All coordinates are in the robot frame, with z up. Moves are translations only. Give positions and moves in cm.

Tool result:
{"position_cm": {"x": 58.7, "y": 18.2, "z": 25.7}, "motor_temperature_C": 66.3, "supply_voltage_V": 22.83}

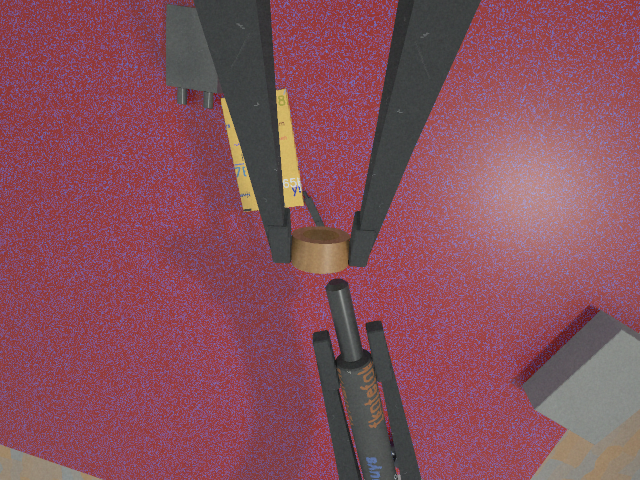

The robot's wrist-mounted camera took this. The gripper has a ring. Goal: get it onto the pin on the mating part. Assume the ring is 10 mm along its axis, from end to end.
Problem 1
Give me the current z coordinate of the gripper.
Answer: 25.7 cm
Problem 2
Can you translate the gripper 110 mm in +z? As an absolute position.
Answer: {"x": 58.7, "y": 18.2, "z": 36.7}
